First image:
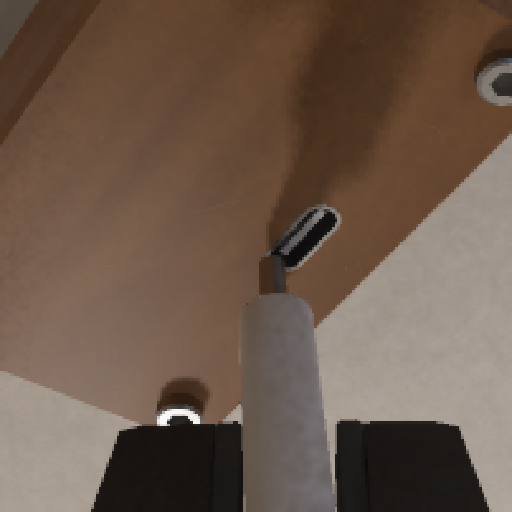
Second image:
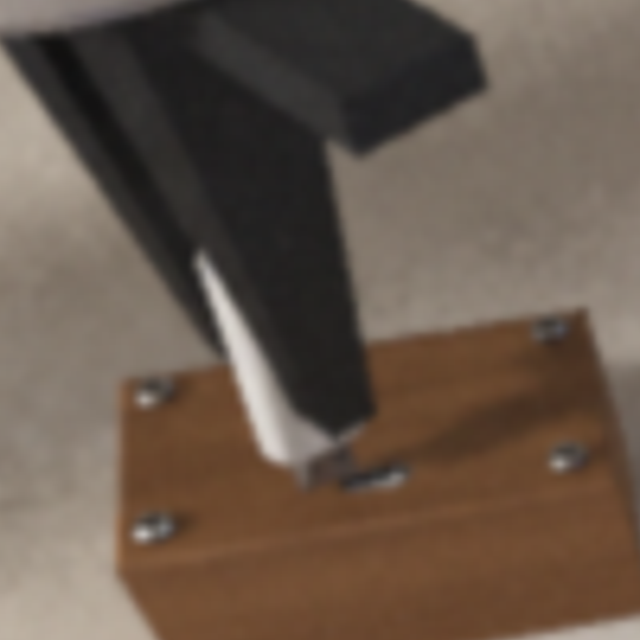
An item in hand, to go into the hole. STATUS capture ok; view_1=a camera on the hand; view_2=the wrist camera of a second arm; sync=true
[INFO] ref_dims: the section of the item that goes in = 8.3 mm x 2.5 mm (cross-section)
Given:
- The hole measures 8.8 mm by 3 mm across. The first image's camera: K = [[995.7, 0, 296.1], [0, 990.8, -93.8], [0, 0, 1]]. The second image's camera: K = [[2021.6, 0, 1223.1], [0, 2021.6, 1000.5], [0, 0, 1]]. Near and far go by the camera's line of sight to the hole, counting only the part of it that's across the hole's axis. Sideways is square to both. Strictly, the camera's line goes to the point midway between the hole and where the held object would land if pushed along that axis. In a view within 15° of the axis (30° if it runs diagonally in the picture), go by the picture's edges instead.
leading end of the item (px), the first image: (272, 287)
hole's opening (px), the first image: (302, 238)
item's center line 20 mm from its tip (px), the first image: (286, 485)
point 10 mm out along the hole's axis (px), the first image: (304, 330)
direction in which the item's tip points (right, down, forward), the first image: [-0.08, -0.40, 0.91]
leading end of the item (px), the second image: (328, 477)
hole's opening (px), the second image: (374, 478)
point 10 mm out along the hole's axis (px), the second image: (349, 419)
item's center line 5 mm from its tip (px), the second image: (319, 448)
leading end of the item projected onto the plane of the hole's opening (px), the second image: (332, 486)
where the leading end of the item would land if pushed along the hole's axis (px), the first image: (272, 274)
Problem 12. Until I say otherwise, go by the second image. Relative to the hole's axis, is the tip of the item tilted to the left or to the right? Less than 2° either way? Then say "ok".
left
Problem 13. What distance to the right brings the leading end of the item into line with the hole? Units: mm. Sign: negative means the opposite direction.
5.4
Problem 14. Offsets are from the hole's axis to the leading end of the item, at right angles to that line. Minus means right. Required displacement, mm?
-5.4 mm
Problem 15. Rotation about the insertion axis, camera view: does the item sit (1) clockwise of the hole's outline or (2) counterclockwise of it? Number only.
2
